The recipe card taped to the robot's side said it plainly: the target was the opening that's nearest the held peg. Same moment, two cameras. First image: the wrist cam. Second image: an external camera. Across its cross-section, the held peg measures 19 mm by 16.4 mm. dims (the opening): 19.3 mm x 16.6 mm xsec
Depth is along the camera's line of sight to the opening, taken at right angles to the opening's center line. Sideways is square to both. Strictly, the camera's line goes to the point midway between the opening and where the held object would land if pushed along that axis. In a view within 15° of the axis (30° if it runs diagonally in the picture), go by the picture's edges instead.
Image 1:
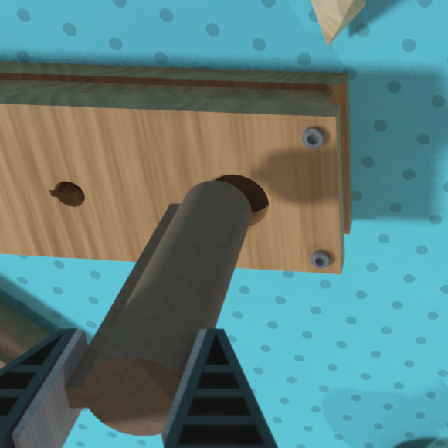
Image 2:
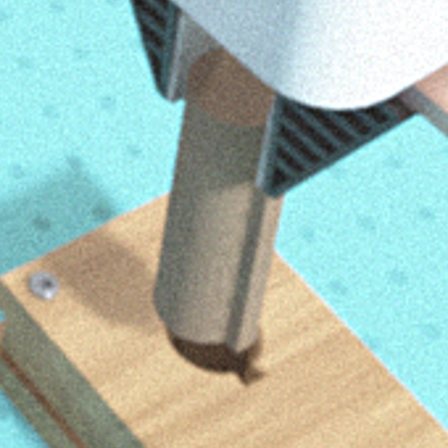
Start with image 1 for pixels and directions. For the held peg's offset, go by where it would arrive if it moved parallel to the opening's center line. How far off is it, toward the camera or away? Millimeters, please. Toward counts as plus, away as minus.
+6.7 mm
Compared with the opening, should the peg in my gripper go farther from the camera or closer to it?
It should go farther from the camera.
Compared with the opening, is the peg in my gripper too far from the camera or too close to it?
It's too close to the camera.
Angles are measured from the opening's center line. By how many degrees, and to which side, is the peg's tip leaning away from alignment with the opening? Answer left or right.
1.8 degrees, left
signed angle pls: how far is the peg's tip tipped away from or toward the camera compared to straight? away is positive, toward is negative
+8.5°
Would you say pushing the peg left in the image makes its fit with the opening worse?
Yes
